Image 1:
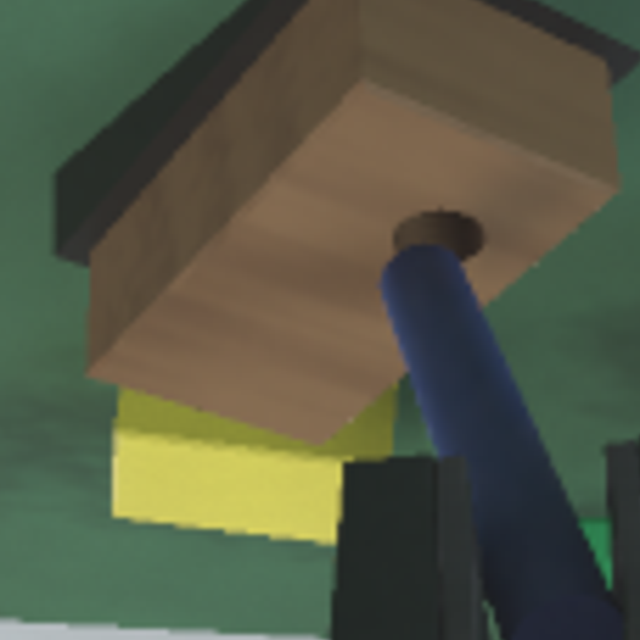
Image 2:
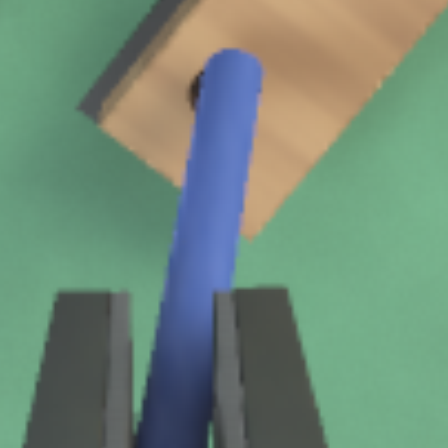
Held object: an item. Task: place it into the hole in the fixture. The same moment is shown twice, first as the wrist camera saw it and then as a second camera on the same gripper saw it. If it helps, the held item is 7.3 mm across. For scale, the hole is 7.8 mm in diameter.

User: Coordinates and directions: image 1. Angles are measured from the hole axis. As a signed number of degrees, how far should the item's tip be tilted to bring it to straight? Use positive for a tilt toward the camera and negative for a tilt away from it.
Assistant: +33°

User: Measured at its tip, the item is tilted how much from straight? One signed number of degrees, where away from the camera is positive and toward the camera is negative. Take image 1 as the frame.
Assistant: +33°

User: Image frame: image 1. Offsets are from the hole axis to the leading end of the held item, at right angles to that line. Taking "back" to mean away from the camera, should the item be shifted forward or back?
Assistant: forward

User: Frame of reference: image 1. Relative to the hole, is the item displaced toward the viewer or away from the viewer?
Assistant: Away from the viewer

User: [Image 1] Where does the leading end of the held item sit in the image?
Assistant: (423,284)

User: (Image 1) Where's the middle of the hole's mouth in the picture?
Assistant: (438,238)

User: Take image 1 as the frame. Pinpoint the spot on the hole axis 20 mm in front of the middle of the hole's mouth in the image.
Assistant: (449,444)

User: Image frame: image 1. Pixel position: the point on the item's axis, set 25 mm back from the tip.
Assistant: (472,407)

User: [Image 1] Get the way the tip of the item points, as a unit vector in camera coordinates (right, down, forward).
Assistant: [-0.22, -0.48, 0.85]

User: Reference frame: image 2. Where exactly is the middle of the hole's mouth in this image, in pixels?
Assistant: (219,94)

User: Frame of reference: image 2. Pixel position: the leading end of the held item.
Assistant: (233,70)

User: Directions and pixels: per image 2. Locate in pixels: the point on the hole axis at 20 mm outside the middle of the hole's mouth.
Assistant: (228,129)

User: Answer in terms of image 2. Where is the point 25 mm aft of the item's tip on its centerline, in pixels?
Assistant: (208,220)

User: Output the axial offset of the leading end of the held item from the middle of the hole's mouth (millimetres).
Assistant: 2

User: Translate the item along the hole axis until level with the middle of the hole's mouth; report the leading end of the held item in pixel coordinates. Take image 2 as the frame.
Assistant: (232,67)

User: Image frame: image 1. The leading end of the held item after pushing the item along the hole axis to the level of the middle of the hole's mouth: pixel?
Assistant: (422,264)

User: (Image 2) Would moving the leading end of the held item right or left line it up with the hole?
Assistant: Left

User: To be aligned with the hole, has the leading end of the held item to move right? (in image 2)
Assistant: No
